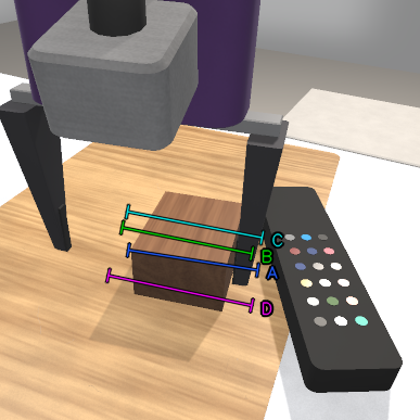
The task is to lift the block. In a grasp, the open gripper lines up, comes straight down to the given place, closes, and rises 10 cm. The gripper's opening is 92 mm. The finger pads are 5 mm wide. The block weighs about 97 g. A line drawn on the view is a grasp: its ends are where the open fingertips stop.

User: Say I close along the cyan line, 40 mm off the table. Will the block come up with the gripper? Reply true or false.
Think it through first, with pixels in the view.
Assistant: Open fingertips: (127, 211) and (262, 237)
Way in: clear.
Between the pads: nothing. They close 2 mm short of it.
Answer: false
